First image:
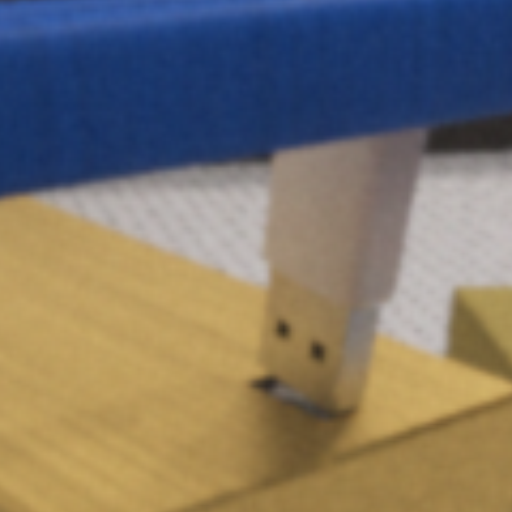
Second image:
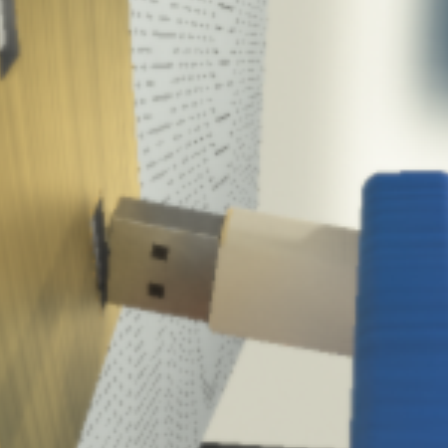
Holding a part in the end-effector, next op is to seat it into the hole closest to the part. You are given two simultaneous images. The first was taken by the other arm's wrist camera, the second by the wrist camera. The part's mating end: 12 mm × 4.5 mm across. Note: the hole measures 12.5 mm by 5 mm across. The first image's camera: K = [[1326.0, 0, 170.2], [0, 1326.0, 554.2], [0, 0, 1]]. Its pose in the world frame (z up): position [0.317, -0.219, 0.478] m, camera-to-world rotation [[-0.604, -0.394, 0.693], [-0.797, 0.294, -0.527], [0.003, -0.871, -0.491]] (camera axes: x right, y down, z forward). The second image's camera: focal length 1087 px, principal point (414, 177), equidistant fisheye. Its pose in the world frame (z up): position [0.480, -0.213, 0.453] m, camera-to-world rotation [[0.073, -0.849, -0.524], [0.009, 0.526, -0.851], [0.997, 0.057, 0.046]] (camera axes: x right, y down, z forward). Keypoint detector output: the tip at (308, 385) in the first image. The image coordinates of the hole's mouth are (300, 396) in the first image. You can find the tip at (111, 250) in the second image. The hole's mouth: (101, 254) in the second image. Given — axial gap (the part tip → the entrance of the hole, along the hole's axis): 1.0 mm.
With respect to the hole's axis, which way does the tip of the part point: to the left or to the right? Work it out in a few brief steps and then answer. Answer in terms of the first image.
Tip at (308, 385)
20 mm back along its center line: (339, 199)
If it were straight, that would be at (319, 190)
The difference has a component of 19.4 px to the right
At about 10.55 px/mm, that's 19.4 / 10.55 = 1.8 mm
Its tail end leans asin(1.8 / 20) = 5° that way, so its tip points to the left
Final answer: Left

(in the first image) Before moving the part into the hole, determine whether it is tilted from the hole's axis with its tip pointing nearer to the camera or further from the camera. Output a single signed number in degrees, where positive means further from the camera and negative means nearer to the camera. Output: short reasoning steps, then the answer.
If it were straight, the part would be seen about 68° from end-on
It's seen about 62° from end-on
Its tail end leans 68 - 62 = 6° nearer to the camera, so its tip points further from the camera
Final answer: 6

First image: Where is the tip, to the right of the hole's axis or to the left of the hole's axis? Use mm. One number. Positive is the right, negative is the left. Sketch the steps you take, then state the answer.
Tip at (308, 385), hole at (300, 396)
Gap along the axis ≈ 1.0 mm
Pushed straight in, it lands at (308, 394)
Its miss has a component of 7.1 px to the right
Scale that way ≈ 9.69 px/mm
Offset = 7.1 / 9.69 = 0.7 mm
Final answer: 0.7

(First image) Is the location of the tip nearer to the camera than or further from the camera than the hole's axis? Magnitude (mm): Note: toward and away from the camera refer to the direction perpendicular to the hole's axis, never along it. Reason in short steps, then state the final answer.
The first image: tip at (308, 385), hole at (300, 396)
The second image: tip at (111, 250), hole at (101, 254)
Let g be the gap along the axis, d the offset away from the first image's camera, and s the offset to the right in the first image
s ≈ 0.7 mm
In the first image it looks 1.1 mm out along the axis: 0.92 g + 0.38 d = 1.1
In the second image it looks -0.5 mm across the axis (down is positive): -0.99 d + 0.12 s = -0.5
Solving: g = 1.0 mm, d = 0.6 mm
Final answer: Further, 0.6 mm

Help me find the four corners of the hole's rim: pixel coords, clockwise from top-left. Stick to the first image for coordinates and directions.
(243, 383), (279, 372), (360, 409), (324, 421)

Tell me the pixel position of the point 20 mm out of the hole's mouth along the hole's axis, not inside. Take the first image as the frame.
(311, 202)

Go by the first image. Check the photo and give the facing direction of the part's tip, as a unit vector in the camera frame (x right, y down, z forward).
[-0.08, 0.80, 0.59]

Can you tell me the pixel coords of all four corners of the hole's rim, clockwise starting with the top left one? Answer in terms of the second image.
(101, 193), (111, 285), (101, 312), (90, 219)

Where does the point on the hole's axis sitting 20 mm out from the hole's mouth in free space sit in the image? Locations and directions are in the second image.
(281, 266)

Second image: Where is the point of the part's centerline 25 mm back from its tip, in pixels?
(333, 290)

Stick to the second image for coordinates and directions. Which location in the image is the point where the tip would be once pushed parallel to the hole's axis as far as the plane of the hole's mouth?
(103, 249)

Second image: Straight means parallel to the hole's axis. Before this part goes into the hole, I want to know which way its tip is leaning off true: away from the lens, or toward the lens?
Toward the lens

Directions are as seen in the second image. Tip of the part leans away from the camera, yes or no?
No

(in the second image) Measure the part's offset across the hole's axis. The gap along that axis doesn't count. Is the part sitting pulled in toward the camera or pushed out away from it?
Pushed out away from the camera, 0.8 mm.

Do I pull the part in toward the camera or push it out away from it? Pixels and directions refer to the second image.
Pull it in toward the camera, 0.8 mm.
